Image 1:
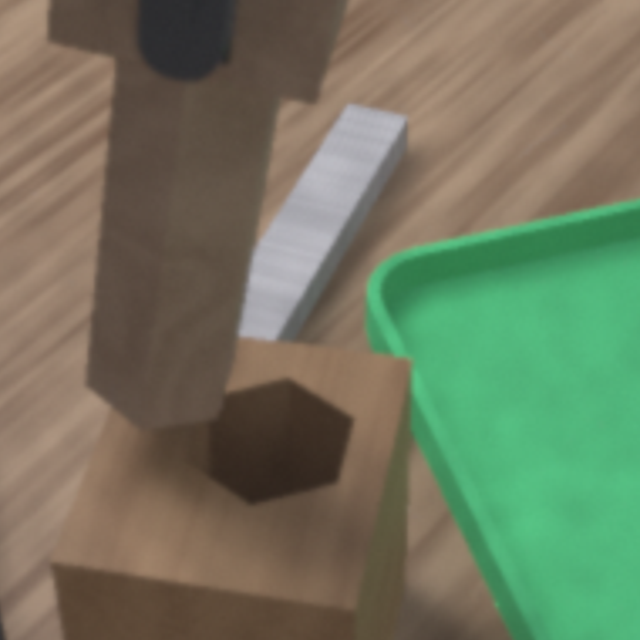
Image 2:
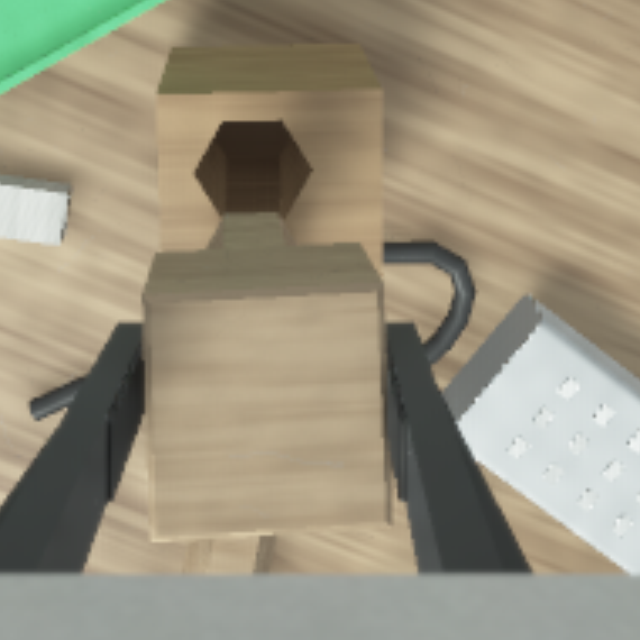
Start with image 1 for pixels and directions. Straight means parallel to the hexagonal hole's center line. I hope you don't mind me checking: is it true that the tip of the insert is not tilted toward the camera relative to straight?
Yes
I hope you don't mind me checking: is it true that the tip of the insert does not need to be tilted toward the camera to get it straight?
No
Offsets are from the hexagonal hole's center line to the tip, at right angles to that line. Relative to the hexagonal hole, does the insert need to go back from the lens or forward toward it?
Forward toward the lens, 5.2 mm.
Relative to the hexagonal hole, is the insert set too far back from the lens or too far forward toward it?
Too far back from the lens, 5.2 mm.
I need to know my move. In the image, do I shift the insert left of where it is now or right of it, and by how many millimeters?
Right of it, 15.4 mm
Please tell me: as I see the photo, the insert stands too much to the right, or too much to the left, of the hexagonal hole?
Too much to the left
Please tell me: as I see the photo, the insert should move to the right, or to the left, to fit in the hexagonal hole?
To the right
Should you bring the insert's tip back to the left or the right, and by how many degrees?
The right, 9°
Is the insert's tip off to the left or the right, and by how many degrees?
The left, 9°
